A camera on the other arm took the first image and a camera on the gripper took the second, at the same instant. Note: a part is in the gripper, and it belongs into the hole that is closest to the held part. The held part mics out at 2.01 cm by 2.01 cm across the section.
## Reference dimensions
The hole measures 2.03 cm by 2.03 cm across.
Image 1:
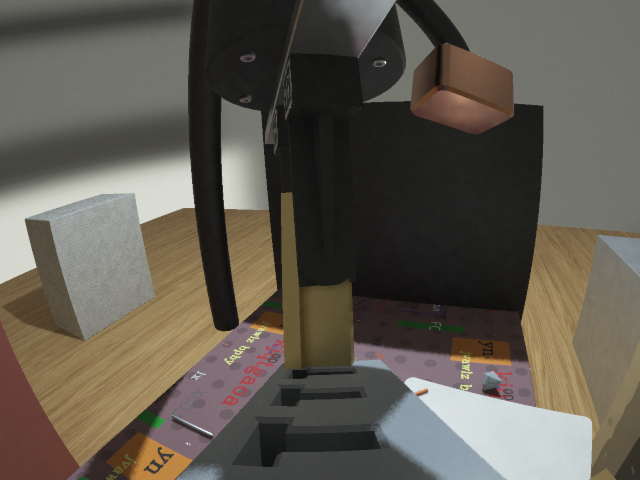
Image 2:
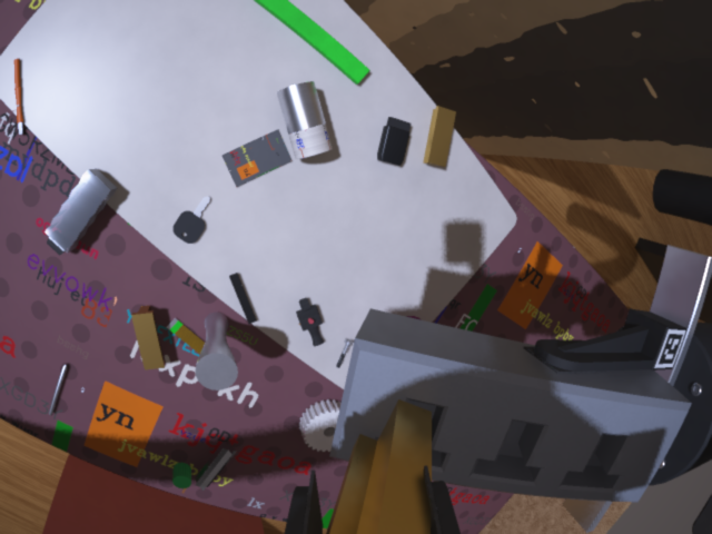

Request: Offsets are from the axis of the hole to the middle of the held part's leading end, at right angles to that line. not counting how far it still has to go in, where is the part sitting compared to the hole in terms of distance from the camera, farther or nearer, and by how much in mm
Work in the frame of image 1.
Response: farther, 4.8 mm

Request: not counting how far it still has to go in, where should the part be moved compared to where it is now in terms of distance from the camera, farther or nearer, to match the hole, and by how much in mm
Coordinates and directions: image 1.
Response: nearer, 4.8 mm

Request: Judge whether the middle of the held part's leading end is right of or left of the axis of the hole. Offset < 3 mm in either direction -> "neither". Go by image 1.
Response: neither

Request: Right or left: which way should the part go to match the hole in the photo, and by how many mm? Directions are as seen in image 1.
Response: Left, 0.6 mm

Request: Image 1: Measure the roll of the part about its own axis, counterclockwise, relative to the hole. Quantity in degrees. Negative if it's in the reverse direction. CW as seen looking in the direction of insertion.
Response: -9

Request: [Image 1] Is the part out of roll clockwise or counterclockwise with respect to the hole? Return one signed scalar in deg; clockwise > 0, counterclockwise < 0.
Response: +9
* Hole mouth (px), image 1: x=320, y=371
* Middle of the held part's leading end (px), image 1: x=322, y=364
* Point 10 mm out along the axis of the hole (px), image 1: x=319, y=340
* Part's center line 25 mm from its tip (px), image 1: x=320, y=289
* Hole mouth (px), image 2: x=416, y=435
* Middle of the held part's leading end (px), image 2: x=400, y=433
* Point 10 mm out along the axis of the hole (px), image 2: x=415, y=456
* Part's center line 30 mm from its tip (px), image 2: x=389, y=509
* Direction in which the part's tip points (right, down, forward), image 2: [0.16, -0.17, 0.97]
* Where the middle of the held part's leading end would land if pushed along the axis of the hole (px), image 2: x=400, y=430
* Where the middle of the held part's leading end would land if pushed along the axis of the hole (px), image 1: x=322, y=369
